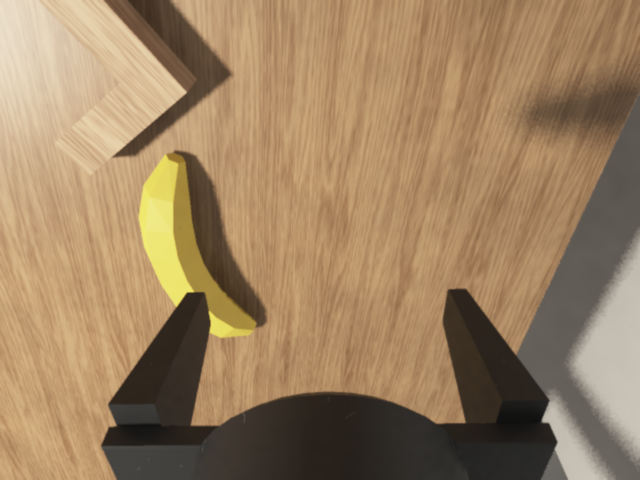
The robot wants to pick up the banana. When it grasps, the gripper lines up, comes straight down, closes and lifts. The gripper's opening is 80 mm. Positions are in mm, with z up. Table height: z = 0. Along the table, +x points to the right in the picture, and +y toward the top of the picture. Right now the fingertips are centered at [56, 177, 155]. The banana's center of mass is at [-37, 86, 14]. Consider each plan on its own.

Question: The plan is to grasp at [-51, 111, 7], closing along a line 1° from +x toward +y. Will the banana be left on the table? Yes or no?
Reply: No

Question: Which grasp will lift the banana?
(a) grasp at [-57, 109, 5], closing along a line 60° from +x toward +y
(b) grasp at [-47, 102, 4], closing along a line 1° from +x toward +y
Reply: (b)

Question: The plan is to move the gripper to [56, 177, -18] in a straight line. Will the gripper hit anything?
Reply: Yes.
